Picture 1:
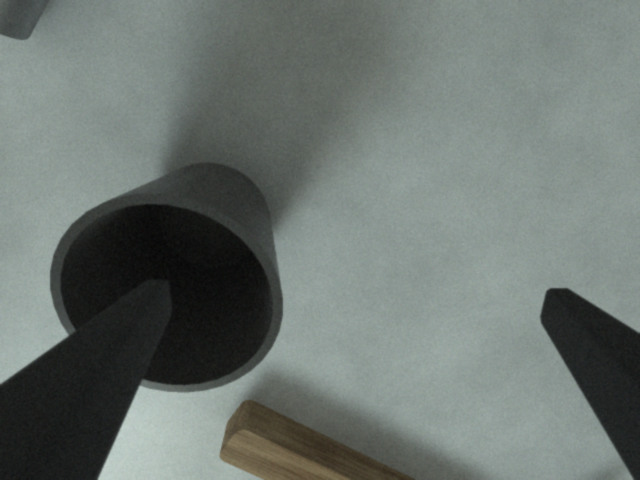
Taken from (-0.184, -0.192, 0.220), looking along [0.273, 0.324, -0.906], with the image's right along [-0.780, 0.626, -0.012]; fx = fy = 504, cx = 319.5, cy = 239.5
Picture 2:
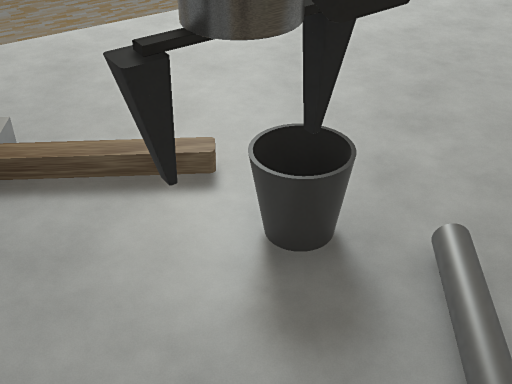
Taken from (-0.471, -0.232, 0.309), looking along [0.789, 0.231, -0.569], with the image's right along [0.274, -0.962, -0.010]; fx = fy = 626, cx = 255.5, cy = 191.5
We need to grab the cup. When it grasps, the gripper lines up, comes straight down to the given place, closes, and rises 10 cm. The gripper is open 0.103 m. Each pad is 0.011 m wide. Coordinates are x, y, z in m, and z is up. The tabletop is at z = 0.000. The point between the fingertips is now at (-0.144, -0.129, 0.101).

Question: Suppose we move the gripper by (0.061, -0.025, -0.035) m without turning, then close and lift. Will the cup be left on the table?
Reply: No

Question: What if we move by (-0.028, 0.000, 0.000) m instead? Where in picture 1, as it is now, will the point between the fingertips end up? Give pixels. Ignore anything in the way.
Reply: (441, 243)

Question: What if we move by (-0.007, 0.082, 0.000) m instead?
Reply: (524, 457)

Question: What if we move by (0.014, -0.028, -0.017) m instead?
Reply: (259, 229)

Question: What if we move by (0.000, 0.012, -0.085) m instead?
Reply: (362, 215)

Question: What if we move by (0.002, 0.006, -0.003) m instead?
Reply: (361, 310)

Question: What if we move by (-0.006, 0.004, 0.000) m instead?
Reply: (380, 297)

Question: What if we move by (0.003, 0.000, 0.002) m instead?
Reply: (348, 308)
